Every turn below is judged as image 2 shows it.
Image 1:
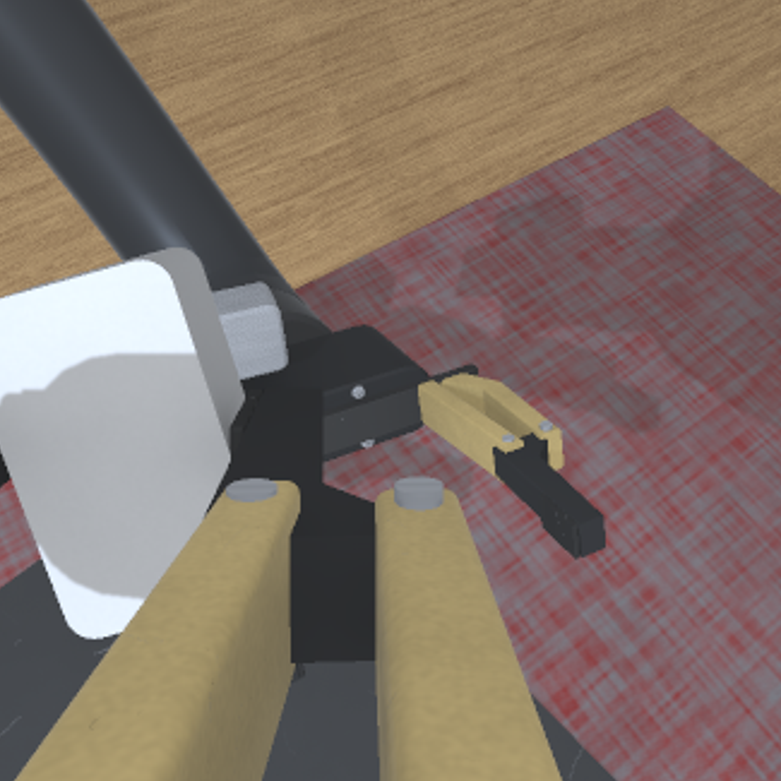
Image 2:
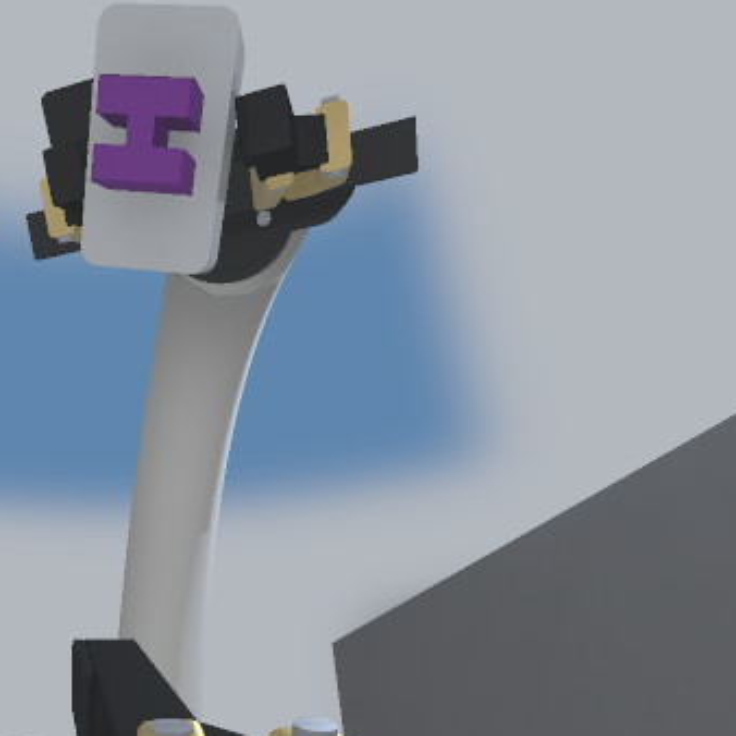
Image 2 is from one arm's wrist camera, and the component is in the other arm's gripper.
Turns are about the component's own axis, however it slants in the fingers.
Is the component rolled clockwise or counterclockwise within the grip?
clockwise
